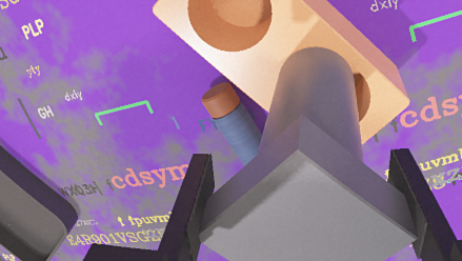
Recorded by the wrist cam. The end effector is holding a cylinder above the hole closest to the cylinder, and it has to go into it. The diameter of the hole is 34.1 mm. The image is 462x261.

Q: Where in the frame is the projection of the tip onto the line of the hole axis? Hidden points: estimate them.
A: [329, 100]
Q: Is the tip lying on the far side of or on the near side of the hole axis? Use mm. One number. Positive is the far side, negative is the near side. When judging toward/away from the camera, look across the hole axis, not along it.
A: -8.4
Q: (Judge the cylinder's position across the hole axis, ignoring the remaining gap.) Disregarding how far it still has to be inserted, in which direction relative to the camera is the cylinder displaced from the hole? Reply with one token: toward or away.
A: toward
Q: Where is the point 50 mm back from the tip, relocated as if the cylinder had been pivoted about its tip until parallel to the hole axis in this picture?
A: [312, 155]
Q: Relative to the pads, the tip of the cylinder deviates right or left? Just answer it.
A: Right
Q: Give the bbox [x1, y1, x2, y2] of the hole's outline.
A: [288, 61, 370, 133]
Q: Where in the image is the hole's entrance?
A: [329, 99]
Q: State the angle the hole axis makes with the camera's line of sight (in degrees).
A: 28.1°
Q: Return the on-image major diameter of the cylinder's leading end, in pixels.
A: 76 px
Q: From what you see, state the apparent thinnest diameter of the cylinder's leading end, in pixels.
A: 68 px
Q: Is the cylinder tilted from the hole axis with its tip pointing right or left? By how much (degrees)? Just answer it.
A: Right, 0.6°
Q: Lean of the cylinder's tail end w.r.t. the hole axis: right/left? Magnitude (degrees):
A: Left, 0.6°
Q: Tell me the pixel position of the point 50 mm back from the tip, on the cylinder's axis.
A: [310, 153]
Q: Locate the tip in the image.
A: [315, 82]
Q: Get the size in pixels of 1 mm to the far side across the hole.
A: 2.1
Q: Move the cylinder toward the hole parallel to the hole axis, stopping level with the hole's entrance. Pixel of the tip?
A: [316, 81]
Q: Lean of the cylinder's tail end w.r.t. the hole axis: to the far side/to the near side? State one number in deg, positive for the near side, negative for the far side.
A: 0.6
